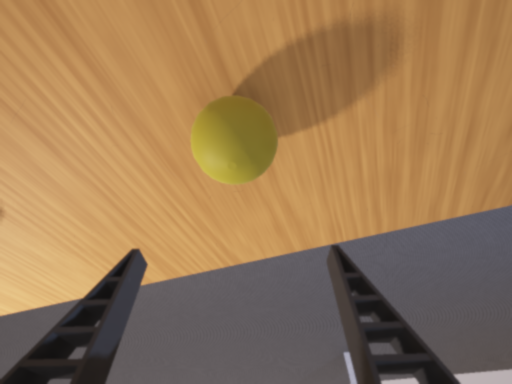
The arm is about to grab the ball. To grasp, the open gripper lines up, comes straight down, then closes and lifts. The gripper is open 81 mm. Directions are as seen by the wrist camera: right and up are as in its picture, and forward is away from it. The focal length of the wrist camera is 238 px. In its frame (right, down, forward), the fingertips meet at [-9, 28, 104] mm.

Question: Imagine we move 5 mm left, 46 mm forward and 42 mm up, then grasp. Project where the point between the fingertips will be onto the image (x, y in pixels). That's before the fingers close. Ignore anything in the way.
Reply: [234, 168]

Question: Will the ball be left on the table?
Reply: Yes.

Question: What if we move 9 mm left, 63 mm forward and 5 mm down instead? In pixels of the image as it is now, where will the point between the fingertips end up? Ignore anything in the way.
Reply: [230, 237]

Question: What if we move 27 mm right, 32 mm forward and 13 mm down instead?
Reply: [287, 262]

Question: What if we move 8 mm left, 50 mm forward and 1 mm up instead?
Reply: [229, 233]

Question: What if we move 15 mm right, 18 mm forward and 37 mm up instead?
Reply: [268, 174]
